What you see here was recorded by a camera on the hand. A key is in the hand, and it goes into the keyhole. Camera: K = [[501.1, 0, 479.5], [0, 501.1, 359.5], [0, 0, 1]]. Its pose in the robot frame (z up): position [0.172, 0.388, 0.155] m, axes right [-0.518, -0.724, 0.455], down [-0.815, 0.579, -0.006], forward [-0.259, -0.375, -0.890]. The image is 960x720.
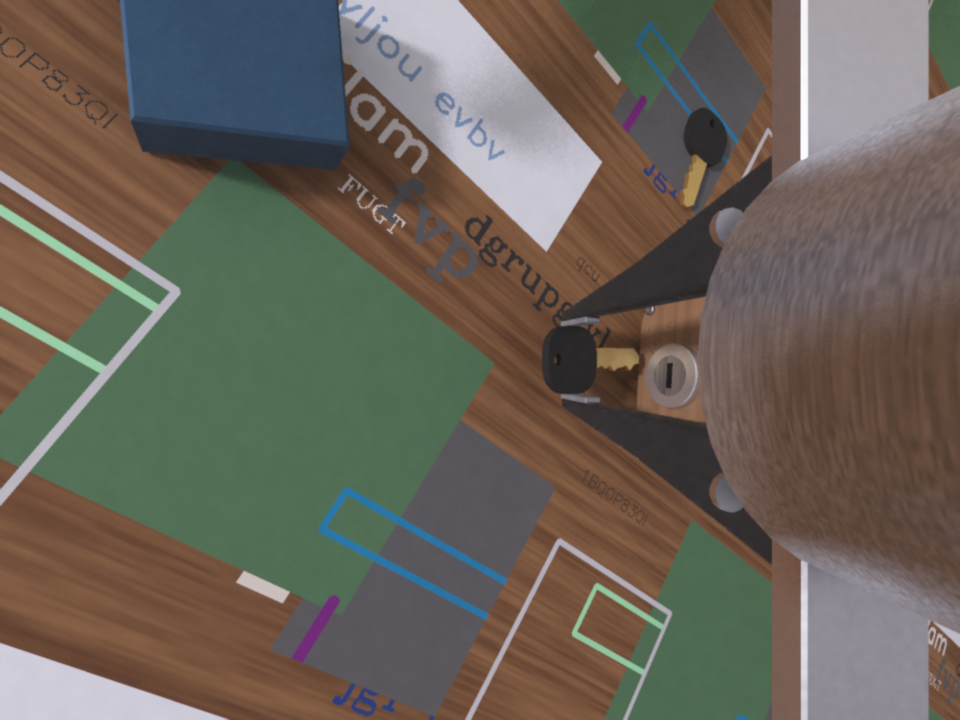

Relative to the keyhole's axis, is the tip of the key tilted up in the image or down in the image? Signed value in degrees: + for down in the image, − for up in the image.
-4
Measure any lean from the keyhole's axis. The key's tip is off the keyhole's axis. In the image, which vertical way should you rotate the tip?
Down
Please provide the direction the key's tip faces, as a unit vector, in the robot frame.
[-0.57, -0.81, -0.14]
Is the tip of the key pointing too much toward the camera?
No
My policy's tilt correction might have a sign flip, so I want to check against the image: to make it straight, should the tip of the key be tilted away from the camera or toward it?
The tip should be tilted toward the camera.
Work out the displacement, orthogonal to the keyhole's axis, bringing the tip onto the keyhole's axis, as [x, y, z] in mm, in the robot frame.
[-4.2, 3.6, 13.5]
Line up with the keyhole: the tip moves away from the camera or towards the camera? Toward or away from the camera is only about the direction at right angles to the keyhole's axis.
Towards
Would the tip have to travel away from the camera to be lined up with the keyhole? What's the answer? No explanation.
No
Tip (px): (636, 359)
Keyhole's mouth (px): (669, 375)
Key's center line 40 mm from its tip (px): (561, 359)
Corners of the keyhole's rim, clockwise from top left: (667, 363), (673, 363), (671, 388), (665, 388)
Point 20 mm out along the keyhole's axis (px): (627, 371)
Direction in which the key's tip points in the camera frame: [0.82, 0.00, 0.58]
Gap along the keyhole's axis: 3 mm
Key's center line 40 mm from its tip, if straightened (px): (551, 350)
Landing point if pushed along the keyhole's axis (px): (642, 360)
